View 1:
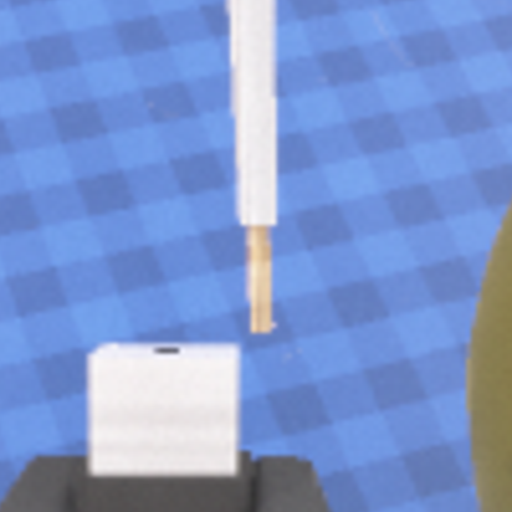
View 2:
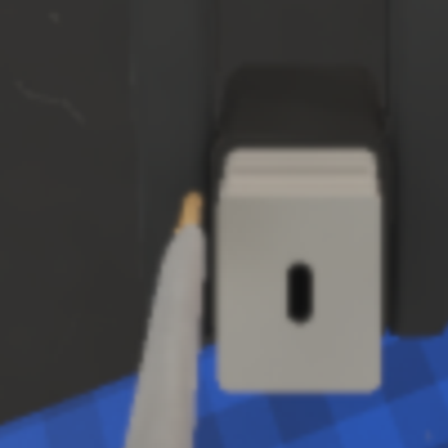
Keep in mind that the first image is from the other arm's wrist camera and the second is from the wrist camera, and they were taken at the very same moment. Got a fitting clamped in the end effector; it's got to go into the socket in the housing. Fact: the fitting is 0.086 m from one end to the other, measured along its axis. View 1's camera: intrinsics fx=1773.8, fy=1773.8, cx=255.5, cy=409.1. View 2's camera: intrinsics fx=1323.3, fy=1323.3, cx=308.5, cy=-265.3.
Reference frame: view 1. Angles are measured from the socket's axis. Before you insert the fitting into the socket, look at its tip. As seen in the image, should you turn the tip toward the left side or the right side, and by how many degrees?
The left side, 2 degrees
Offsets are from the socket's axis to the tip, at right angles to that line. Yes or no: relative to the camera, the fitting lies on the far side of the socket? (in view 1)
No
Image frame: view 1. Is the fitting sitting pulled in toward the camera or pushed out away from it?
Pulled in toward the camera, 7.7 mm.
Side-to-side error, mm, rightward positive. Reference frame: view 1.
9.1 mm
